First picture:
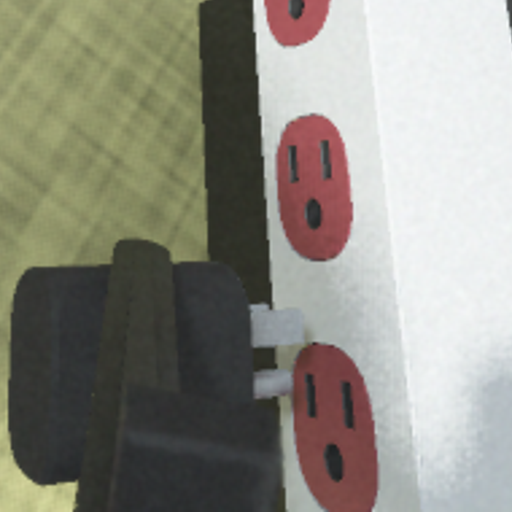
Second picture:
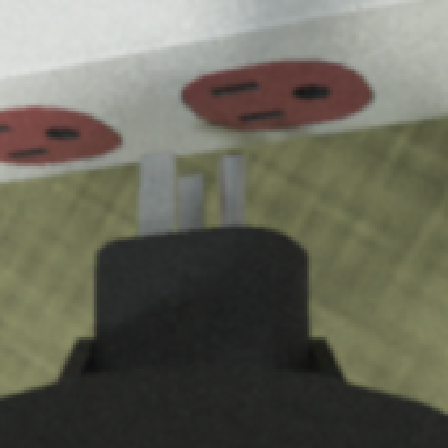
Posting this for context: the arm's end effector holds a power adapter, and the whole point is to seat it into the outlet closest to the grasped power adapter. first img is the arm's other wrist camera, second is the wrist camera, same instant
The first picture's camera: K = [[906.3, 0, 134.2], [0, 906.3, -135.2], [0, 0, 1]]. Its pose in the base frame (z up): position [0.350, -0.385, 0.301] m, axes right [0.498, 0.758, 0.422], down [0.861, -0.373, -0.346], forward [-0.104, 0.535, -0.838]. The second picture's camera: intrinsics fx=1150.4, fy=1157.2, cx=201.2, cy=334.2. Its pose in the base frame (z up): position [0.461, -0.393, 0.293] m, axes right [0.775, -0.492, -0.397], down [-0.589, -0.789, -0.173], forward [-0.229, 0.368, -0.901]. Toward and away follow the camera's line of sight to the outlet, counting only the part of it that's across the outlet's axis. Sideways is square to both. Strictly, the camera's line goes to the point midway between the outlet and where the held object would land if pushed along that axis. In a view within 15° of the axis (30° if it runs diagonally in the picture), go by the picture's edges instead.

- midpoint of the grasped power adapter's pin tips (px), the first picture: (286, 349)
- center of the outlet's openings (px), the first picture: (331, 428)
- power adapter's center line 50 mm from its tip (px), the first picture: (62, 367)
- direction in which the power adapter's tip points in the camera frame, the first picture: [0.91, 0.14, 0.40]
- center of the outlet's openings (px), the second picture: (277, 98)
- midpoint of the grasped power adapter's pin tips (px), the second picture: (201, 161)
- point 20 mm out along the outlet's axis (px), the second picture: (279, 215)
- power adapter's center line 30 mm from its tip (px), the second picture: (201, 334)
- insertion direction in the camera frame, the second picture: [0.00, -0.98, 0.19]
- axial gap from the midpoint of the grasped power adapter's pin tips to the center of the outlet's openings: 8.3 mm
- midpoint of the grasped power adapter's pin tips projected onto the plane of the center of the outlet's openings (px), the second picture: (201, 115)
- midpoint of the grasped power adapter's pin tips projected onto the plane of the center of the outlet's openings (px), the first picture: (319, 347)
